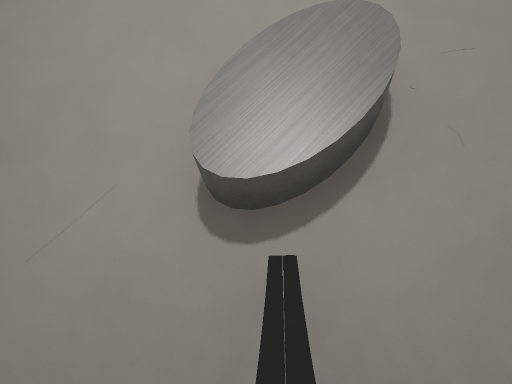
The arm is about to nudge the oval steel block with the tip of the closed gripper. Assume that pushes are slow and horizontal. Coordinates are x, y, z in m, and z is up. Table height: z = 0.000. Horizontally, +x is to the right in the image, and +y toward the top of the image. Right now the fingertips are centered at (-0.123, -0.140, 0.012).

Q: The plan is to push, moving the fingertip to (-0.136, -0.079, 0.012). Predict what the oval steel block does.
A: It slides, and turns clockwise by about 25° (seen from above).

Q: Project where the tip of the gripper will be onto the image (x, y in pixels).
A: (245, 114)

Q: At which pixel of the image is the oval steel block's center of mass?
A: (298, 100)

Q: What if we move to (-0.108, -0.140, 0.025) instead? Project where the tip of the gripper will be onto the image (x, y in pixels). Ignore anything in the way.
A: (335, 254)

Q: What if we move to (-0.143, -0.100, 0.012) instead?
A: (224, 160)
